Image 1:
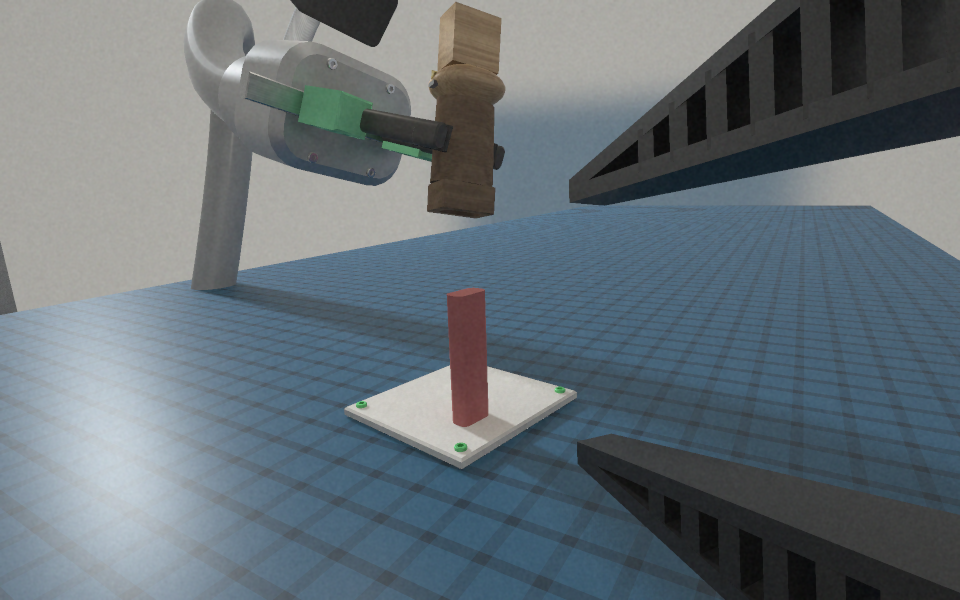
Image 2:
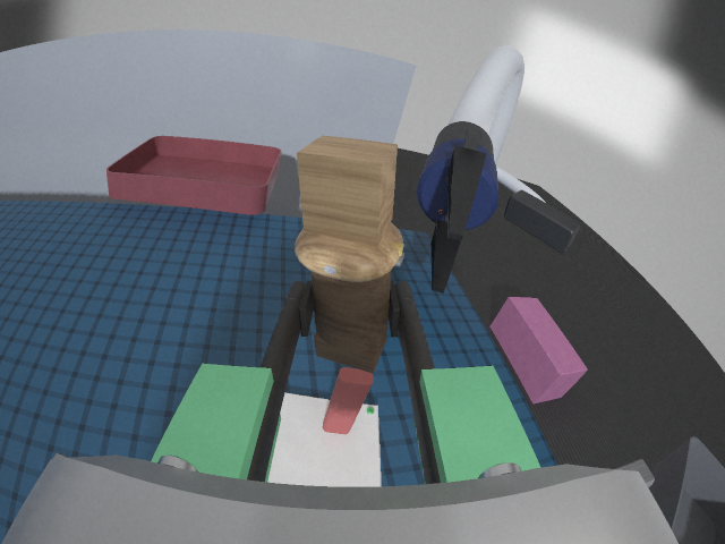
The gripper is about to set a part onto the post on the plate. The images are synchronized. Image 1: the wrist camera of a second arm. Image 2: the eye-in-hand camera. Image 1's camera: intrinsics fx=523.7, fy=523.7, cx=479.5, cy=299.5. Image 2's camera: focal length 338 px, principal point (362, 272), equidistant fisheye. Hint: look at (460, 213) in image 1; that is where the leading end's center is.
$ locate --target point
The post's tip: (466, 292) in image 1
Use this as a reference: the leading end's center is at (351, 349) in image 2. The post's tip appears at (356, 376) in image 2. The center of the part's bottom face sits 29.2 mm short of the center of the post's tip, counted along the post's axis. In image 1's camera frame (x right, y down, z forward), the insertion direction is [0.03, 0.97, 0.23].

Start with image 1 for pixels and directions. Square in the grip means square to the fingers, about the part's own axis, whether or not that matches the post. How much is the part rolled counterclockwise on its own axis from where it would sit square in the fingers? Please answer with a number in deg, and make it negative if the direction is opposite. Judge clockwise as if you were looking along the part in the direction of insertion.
-20
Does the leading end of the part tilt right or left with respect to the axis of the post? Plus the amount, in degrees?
Left, 5°
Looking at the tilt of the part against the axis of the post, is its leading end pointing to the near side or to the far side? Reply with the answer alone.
Near side
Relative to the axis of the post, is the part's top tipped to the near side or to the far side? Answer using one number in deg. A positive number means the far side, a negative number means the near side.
13
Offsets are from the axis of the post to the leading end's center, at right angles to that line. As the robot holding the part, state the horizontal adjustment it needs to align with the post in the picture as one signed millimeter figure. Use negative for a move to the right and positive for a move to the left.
-1 mm
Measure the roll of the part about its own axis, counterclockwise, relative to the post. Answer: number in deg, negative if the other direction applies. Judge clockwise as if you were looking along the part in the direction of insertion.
-19
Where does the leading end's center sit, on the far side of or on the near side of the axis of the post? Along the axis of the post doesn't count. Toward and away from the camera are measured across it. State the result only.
Far side
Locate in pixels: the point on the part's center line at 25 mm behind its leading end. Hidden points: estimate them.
(463, 150)
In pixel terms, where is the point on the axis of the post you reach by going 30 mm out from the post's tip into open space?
(462, 213)
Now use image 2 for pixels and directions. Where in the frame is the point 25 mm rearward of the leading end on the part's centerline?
(350, 303)
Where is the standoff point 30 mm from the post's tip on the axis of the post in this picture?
(372, 333)
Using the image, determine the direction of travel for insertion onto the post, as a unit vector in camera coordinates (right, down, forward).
[-0.23, 0.79, 0.57]
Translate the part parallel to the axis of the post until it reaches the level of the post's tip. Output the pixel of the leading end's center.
(337, 390)
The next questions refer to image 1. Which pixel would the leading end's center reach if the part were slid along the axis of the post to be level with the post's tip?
(463, 285)
